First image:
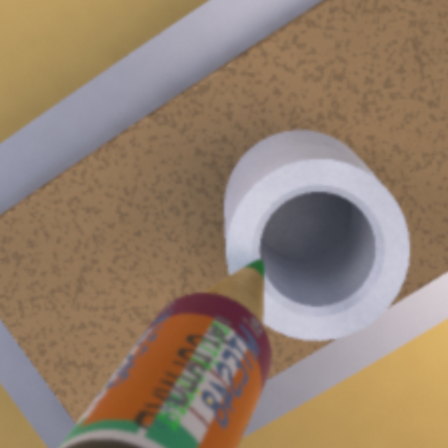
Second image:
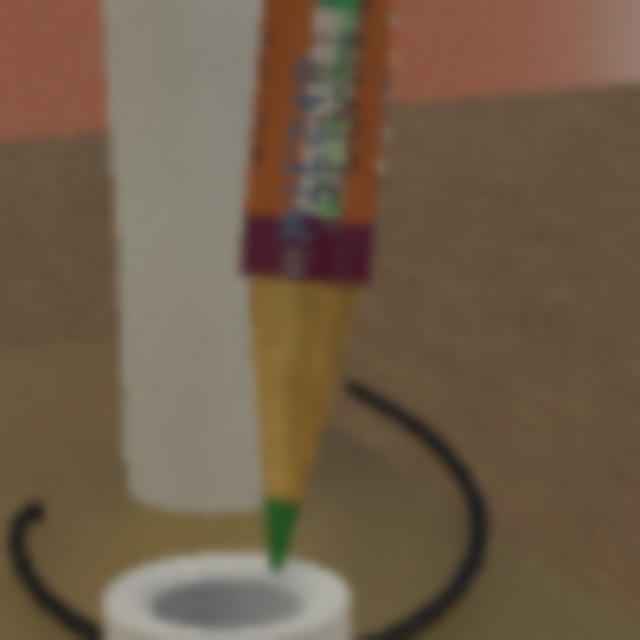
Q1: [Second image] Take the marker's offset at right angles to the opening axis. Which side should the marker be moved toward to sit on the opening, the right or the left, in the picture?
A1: left
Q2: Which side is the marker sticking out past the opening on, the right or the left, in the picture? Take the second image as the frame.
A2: right
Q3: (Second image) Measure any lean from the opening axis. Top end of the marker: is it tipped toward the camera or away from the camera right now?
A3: away
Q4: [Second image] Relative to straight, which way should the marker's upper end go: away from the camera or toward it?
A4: Its upper end should go toward the camera.
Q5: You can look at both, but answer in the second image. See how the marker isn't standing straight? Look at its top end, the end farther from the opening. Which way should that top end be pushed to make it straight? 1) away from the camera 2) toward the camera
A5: 2
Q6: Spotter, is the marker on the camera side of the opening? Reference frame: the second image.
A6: No
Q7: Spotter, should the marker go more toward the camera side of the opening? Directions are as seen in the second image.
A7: Yes
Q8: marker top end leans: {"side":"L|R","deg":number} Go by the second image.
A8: {"side":"R","deg":7}
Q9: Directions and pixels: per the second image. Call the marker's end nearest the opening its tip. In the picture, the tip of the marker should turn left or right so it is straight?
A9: right
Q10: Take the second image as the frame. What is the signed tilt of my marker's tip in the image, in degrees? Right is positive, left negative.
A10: -7°
